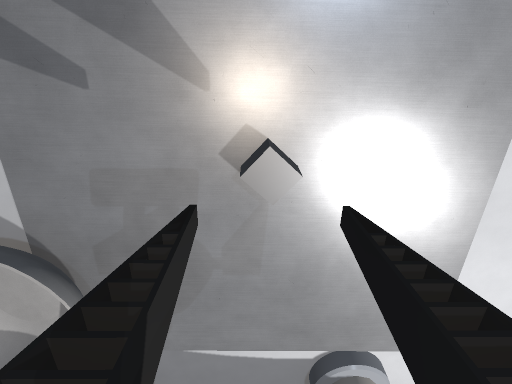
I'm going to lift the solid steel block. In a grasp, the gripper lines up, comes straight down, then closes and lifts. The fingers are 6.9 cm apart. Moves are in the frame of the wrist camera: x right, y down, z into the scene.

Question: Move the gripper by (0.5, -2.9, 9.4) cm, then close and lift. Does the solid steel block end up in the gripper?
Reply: Yes
